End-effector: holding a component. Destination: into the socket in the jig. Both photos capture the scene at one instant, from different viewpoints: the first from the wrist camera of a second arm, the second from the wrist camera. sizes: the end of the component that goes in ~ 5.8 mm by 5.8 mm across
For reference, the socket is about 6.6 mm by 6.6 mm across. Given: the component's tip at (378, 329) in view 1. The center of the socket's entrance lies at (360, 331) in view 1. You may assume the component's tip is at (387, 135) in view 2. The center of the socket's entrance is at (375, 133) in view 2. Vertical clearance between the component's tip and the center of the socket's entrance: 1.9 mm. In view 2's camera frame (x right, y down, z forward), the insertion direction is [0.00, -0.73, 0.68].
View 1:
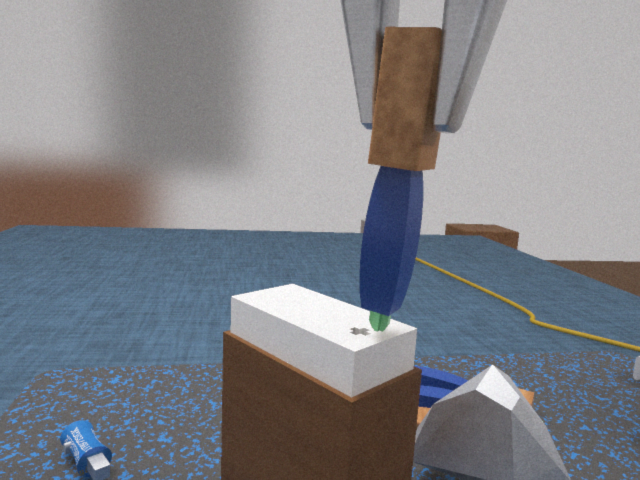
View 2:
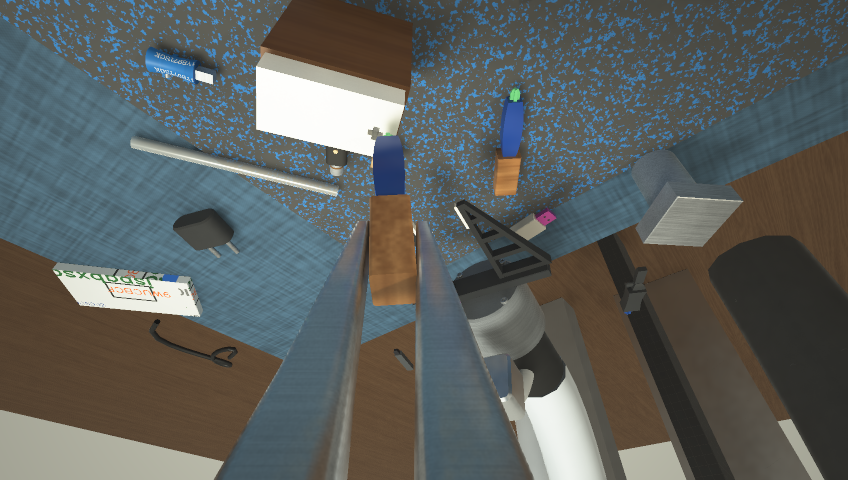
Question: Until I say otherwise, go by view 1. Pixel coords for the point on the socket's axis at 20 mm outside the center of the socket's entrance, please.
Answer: (364, 264)
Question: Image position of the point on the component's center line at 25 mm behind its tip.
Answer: (390, 245)
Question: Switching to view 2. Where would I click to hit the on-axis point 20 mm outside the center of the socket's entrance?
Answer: (371, 161)
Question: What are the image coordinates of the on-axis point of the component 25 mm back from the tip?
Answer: (389, 172)
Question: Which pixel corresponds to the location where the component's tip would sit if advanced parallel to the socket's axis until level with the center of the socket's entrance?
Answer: (388, 133)
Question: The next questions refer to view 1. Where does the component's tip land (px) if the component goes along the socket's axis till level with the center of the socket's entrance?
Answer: (377, 335)
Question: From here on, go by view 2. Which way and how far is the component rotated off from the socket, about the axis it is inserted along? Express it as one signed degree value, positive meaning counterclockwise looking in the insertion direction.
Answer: +16°
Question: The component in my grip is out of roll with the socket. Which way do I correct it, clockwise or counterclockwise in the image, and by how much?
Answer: Clockwise, by 16°.
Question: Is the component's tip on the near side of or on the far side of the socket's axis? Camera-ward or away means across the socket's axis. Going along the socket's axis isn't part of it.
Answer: near side
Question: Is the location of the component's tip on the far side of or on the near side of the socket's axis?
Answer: near side
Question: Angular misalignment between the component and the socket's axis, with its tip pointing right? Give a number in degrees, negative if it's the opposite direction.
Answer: -5
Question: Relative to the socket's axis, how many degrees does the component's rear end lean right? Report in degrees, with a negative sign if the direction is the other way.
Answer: +5
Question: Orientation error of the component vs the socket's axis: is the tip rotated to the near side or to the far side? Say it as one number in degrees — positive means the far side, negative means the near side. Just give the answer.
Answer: 0
